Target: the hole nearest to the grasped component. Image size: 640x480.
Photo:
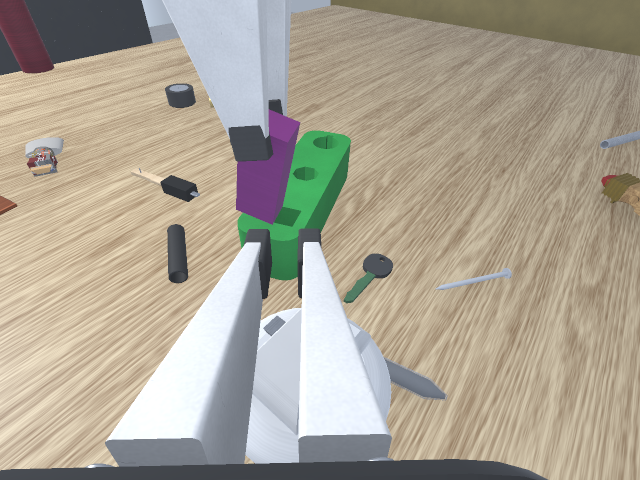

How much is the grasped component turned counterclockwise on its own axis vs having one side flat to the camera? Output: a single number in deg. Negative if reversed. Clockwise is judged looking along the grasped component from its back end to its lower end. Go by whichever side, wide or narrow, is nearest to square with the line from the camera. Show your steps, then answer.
Across its lower end, its midline runs from [241, 200] to [277, 215]
Square to the camera, that would run from [240, 205] to [279, 210]
So it's rolled about 19° clockwise
Final answer: -19
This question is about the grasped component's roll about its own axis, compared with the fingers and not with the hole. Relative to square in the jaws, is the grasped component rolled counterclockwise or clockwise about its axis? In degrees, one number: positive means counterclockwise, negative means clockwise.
-3
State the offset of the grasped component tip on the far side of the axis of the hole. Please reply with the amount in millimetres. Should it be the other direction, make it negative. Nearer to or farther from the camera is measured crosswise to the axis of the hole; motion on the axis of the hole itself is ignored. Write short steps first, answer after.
Lower end at [259, 207], hole at [279, 214]
Gap along the axis ≈ 10.8 mm
Pushed straight in, it lands at [261, 221]
Its miss has a component of 6.0 px closer to the camera
Scale that way ≈ 1.02 px/mm
Offset = 6.0 / 1.02 = 5.9 mm
Final answer: -5.9
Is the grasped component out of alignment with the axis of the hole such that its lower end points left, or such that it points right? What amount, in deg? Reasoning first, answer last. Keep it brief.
Lower end at [259, 207]
50 mm back along its center line: [267, 142]
If it were straight, that would be at [251, 126]
The difference has a component of 15.6 px right
At about 2.11 px/mm, that's 15.6 / 2.11 = 7.4 mm
Its back end leans asin(7.4 / 50) = 9° that way, so its lower end points left
Final answer: Left, 9°
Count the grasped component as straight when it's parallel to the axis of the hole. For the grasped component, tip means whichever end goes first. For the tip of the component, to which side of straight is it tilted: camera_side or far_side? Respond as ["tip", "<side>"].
["tip", "far_side"]
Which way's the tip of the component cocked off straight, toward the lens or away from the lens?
Away
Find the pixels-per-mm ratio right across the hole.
1.6
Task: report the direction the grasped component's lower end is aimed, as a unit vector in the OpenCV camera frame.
[-0.21, 0.53, 0.82]
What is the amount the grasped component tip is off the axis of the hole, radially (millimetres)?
12.6 mm
